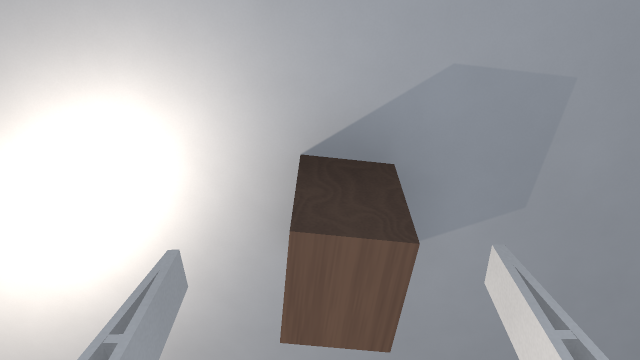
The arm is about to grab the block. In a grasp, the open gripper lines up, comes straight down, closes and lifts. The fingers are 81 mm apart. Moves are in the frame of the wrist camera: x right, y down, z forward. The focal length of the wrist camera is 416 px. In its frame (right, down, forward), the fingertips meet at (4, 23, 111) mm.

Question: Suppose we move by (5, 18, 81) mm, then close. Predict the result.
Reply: It's held firmly, and lifts cleanly.

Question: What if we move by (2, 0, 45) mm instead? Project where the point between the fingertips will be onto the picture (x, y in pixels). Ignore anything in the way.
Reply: (335, 241)

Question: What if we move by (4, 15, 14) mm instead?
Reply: (346, 307)

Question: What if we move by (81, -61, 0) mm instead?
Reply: (637, 38)

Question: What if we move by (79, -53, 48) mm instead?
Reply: (536, 100)

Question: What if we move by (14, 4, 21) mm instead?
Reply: (377, 263)

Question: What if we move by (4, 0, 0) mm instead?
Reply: (350, 266)

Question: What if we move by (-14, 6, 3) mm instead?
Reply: (281, 284)

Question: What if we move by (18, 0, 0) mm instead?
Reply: (401, 268)
